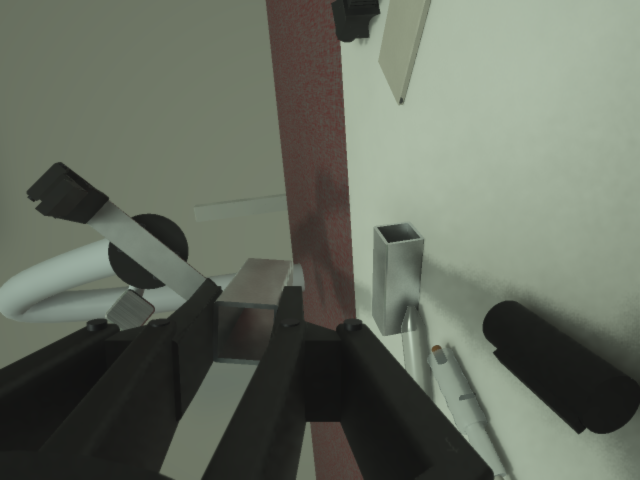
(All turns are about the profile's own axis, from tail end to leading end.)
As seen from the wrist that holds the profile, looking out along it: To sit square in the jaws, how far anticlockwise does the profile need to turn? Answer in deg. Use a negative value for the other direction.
4
